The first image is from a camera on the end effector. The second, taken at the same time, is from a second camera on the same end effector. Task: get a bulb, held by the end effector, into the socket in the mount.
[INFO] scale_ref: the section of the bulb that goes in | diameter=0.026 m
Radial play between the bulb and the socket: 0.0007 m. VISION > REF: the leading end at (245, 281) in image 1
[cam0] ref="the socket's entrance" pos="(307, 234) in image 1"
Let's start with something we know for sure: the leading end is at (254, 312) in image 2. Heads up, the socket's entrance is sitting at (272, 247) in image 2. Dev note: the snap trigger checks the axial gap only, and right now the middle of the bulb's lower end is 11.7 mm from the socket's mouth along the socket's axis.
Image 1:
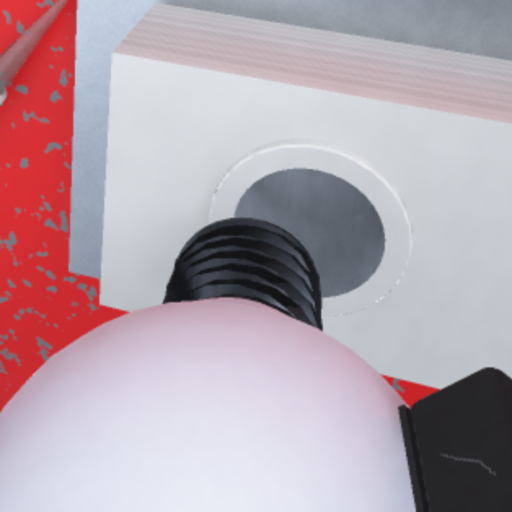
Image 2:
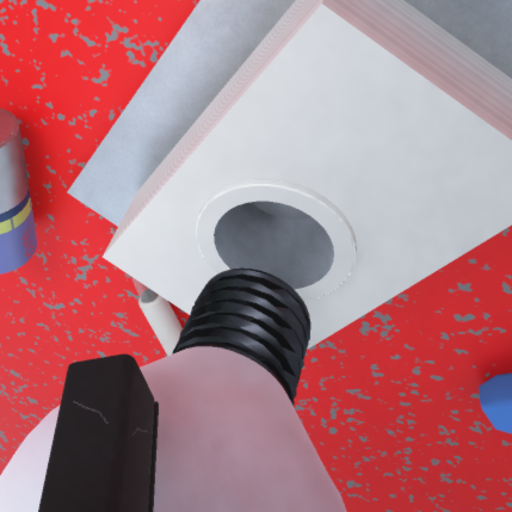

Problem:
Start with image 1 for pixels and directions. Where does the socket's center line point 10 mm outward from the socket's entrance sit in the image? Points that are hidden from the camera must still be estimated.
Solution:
(300, 268)
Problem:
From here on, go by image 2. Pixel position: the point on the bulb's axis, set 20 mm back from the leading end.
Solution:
(231, 376)
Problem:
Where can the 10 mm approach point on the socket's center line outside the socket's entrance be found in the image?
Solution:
(264, 279)
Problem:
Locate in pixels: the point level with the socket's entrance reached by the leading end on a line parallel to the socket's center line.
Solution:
(263, 274)
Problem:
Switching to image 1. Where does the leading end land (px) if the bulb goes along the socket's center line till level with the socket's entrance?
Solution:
(257, 242)
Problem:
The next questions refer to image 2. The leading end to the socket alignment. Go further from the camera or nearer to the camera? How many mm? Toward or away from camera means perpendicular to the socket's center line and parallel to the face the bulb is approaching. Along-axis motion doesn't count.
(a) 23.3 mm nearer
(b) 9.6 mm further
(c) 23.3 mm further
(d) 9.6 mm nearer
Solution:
d
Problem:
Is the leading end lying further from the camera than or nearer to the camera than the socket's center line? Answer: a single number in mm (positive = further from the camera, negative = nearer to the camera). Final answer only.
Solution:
+9.6
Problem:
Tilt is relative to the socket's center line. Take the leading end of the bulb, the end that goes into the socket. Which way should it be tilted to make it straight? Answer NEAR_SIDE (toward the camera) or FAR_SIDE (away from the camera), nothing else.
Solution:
NEAR_SIDE
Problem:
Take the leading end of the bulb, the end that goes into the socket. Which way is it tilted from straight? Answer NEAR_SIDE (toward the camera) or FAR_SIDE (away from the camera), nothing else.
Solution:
FAR_SIDE
